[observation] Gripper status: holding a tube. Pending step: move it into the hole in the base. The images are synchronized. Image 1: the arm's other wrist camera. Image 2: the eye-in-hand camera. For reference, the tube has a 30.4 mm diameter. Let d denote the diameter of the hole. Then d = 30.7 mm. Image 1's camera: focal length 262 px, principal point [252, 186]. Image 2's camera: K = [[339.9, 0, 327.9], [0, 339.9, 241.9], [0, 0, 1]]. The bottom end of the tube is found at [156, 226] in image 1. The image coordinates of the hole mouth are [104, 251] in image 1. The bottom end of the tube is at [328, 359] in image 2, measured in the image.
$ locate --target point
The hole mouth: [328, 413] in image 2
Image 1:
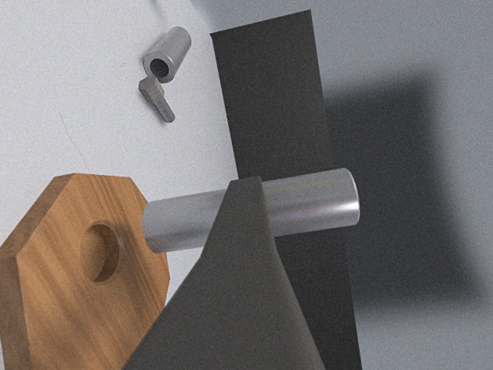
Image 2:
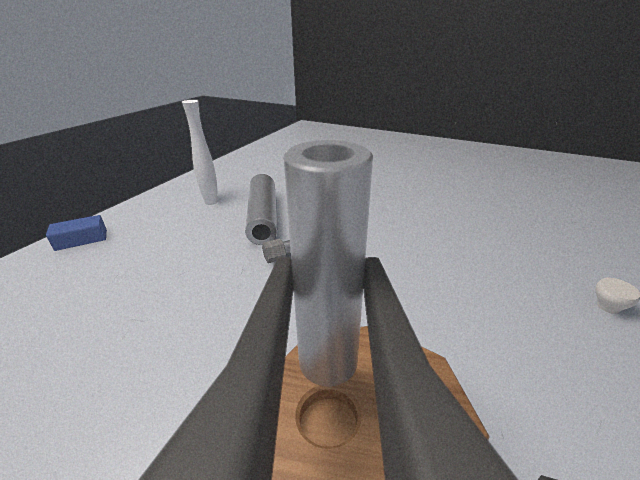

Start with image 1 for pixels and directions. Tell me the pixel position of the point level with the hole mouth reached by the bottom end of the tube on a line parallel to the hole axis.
[116, 233]

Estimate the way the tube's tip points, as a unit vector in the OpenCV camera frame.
[-0.98, 0.17, 0.11]

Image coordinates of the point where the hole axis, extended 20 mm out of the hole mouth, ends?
[139, 246]

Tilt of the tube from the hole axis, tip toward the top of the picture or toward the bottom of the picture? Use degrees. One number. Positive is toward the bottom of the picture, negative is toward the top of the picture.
0

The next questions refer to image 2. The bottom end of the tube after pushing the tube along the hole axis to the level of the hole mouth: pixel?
[328, 389]

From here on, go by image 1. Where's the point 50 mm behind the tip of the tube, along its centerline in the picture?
[241, 213]

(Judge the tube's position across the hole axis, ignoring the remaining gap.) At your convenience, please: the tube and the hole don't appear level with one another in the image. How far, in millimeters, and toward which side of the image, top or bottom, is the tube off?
Toward the top, 9 mm

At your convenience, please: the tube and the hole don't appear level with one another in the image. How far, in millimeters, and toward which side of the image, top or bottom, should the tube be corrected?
Toward the bottom, 9 mm

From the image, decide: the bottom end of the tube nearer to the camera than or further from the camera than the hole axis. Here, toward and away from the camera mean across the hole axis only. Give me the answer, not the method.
further

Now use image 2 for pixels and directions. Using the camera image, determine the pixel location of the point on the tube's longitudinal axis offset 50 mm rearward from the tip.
[328, 286]

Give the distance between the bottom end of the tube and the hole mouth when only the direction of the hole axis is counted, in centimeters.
2.5 cm
